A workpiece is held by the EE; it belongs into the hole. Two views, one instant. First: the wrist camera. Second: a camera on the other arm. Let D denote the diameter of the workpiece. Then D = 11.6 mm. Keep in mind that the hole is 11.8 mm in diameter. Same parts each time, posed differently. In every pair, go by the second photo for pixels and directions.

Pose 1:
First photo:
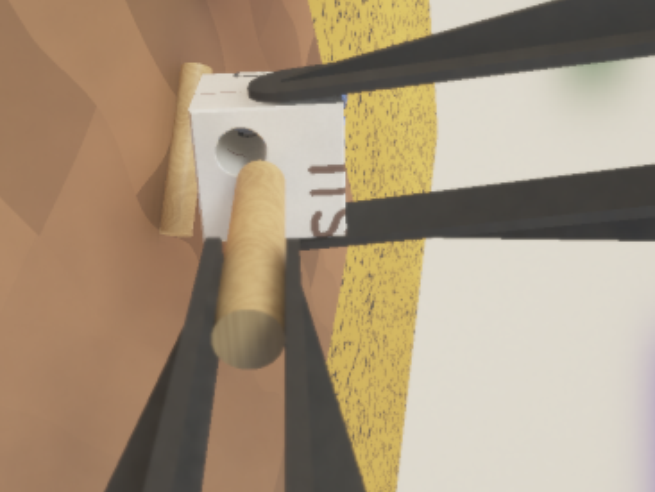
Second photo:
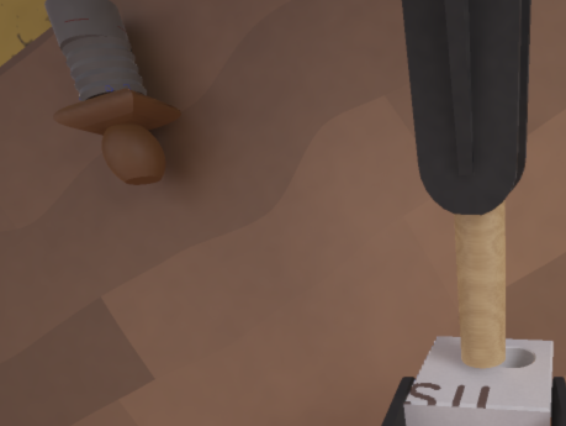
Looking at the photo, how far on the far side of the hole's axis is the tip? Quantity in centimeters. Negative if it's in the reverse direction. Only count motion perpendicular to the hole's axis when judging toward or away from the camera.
-0.33
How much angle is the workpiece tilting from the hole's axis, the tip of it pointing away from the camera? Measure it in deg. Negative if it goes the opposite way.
0

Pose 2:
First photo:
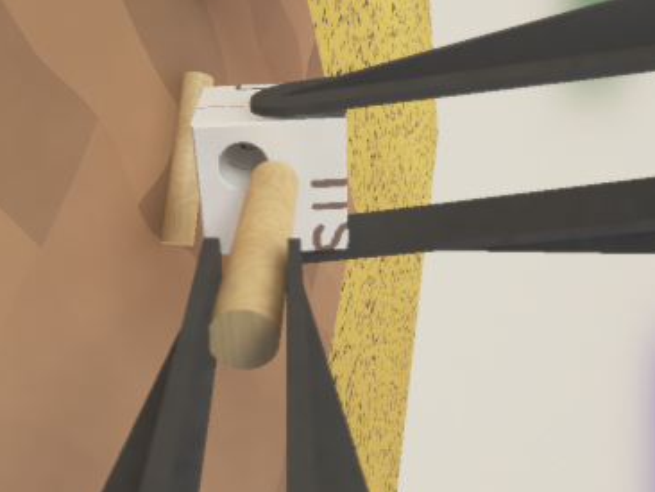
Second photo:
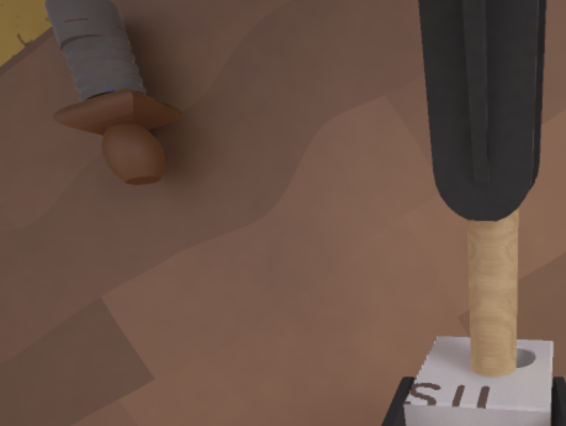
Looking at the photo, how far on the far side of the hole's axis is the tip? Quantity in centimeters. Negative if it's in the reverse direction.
-0.65
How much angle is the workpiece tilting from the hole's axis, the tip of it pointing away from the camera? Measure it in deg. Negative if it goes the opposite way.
-4

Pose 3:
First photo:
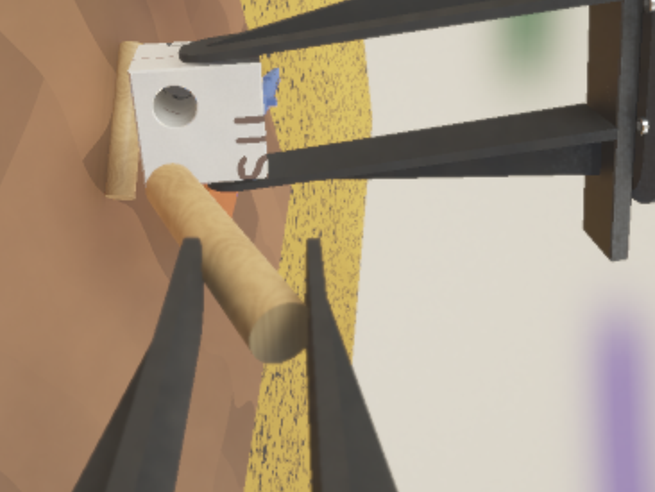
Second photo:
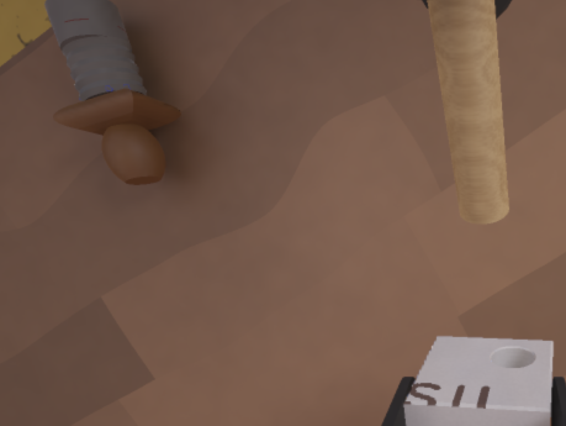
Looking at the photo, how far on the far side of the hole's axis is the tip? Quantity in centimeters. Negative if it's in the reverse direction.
0.06
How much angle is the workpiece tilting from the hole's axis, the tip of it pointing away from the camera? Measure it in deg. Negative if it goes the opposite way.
19

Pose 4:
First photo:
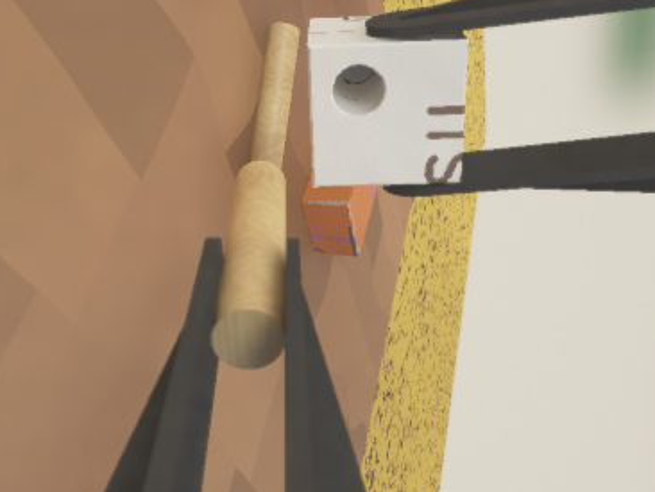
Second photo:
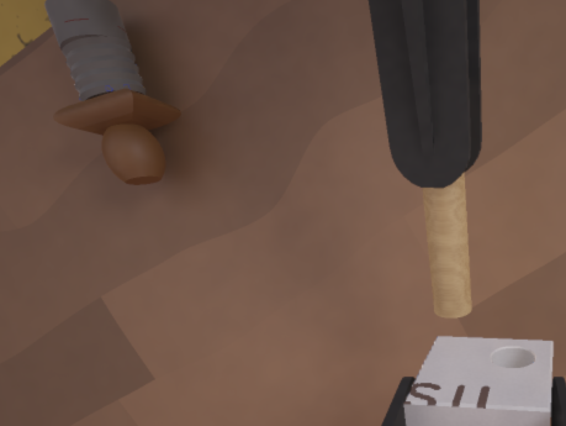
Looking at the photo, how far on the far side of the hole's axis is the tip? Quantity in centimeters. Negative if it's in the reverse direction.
2.62
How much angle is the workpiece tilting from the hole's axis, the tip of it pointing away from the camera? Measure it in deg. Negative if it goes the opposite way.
3

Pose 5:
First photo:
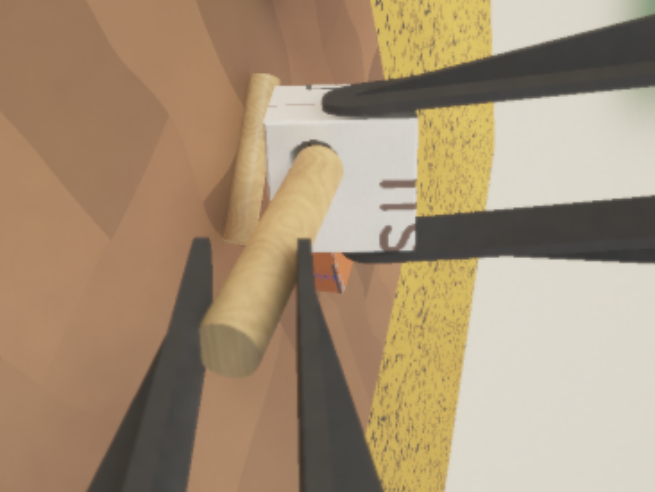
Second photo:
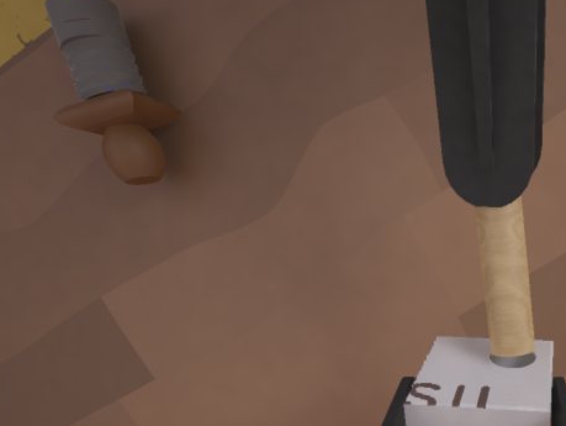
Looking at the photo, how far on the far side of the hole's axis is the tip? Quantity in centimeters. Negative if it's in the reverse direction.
-0.15
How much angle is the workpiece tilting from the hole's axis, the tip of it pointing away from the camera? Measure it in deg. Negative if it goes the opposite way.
-13
